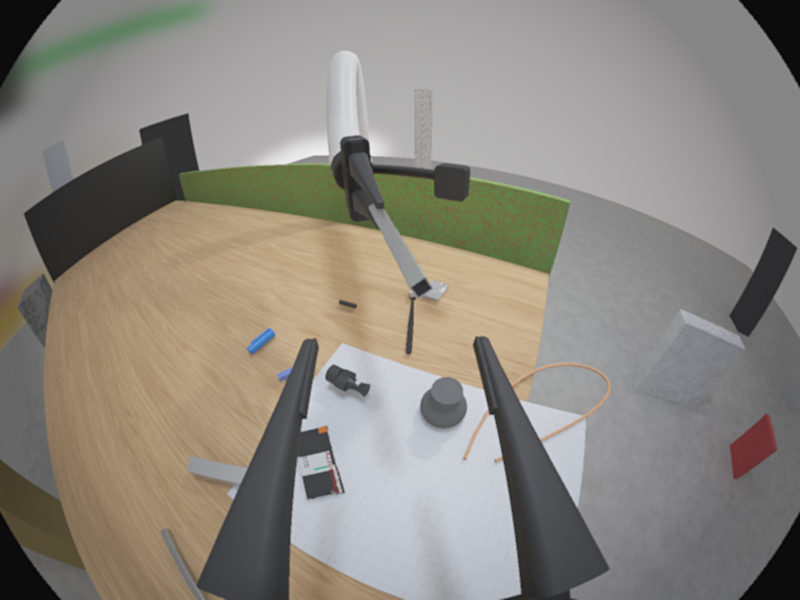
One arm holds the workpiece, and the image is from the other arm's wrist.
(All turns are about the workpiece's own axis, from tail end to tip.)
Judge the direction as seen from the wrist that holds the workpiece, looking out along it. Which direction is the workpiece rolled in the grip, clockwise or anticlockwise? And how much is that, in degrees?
30 degrees clockwise

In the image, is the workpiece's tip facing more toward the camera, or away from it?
toward
